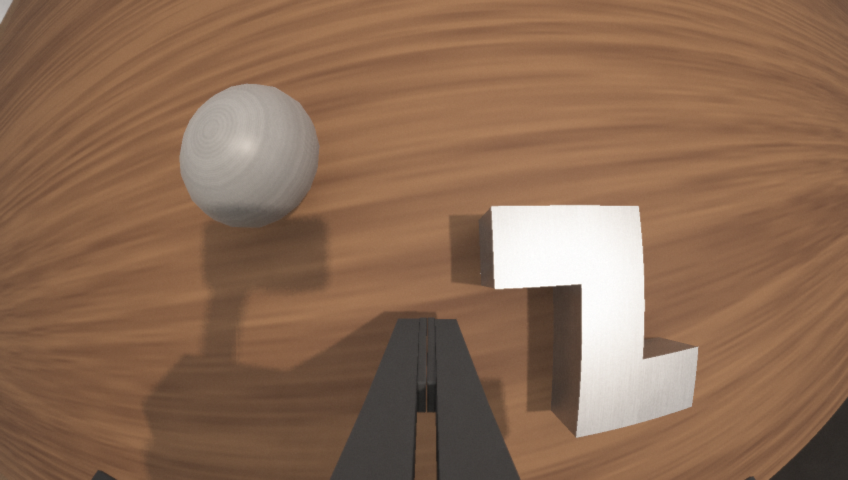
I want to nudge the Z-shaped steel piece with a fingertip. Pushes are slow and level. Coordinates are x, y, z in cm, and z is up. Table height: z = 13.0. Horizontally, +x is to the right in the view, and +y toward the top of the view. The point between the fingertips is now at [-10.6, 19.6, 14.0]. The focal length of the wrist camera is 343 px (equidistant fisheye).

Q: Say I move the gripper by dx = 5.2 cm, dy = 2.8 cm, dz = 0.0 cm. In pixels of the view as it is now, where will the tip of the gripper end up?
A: [583, 240]

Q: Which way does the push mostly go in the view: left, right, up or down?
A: right

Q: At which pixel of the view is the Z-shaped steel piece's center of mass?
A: [596, 319]

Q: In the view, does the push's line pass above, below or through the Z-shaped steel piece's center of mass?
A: Above it

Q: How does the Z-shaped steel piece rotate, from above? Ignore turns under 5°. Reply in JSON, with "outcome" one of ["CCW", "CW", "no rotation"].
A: {"outcome": "CW"}

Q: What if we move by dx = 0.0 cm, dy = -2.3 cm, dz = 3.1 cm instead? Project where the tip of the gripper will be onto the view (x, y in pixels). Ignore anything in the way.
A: [426, 444]

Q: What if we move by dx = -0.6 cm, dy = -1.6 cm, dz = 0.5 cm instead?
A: [408, 385]
